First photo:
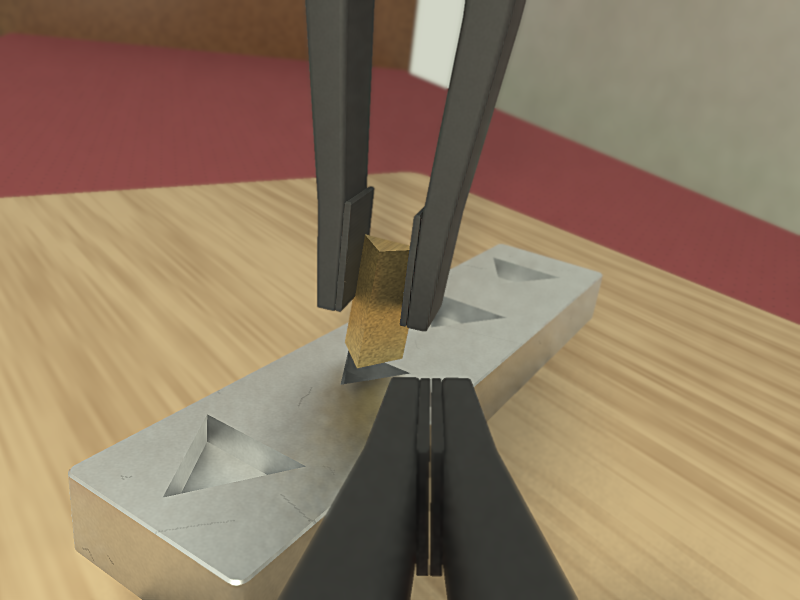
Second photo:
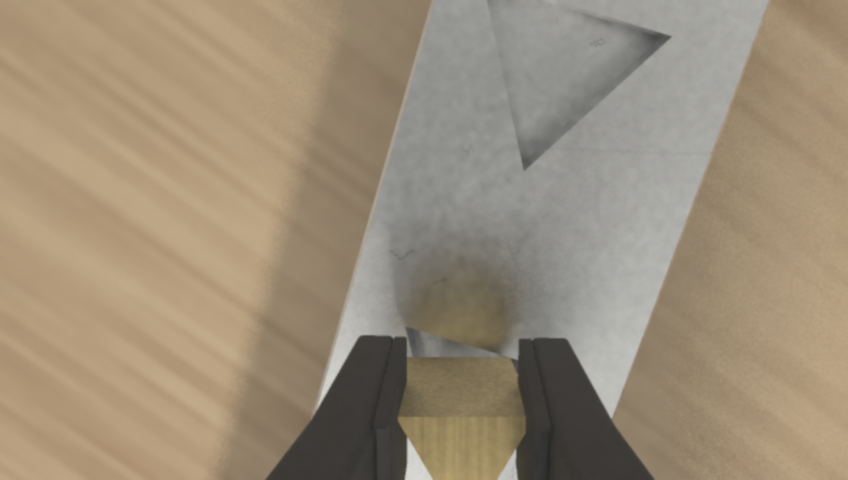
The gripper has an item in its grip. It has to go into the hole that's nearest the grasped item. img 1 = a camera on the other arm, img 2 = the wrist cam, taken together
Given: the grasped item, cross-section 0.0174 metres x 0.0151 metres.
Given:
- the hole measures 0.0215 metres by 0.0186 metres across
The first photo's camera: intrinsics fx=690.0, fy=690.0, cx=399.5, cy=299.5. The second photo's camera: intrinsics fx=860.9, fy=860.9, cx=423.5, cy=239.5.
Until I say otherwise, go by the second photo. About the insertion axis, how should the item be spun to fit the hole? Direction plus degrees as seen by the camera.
CW 17°
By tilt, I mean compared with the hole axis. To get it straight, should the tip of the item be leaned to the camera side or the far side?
Lean it 7° to the camera side.
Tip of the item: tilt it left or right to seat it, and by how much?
Right by 2°
